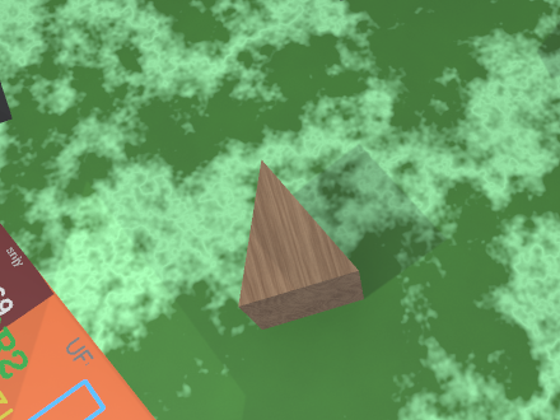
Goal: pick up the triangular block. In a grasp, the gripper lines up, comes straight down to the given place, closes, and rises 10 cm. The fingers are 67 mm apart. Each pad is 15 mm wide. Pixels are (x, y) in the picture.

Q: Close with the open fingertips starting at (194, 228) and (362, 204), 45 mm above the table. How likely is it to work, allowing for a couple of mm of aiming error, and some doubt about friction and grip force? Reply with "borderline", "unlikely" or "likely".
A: borderline
